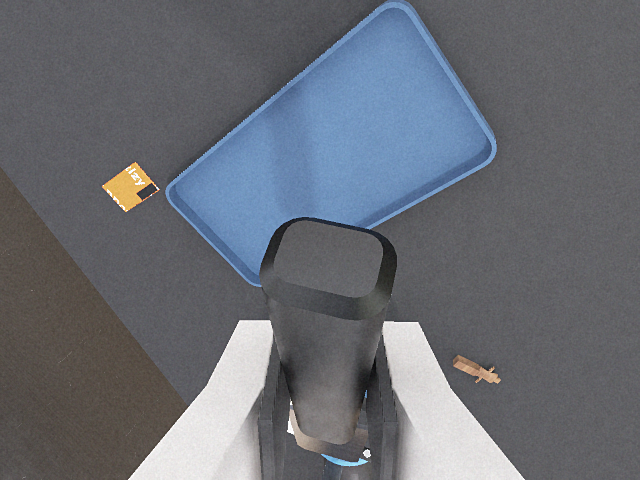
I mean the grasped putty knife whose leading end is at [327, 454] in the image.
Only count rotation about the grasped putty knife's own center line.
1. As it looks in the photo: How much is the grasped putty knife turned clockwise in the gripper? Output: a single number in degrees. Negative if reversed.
14
